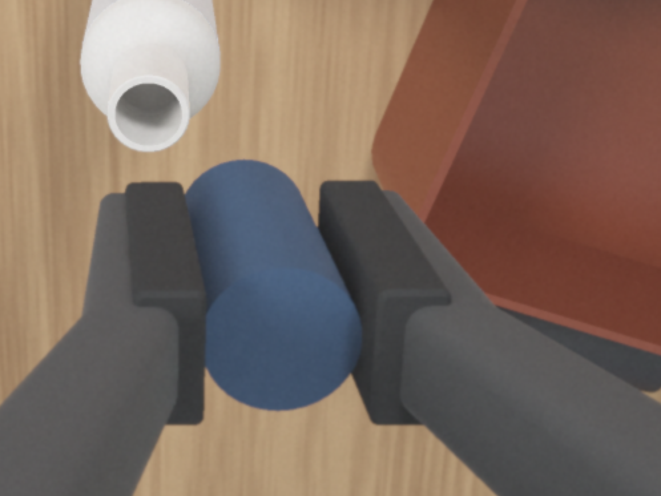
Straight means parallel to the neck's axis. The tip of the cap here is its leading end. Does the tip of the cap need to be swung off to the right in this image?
Yes.
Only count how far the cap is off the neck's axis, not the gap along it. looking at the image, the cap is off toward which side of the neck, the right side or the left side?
the right side
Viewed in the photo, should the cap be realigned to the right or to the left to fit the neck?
Left
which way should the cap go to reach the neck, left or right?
left
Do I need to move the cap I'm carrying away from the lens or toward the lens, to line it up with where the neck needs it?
I need to move it toward the lens.
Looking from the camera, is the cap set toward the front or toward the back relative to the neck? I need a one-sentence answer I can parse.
It is set toward the back.
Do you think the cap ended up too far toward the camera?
No
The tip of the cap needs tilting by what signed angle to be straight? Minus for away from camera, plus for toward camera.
+3°
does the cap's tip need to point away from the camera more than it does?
no
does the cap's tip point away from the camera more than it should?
yes
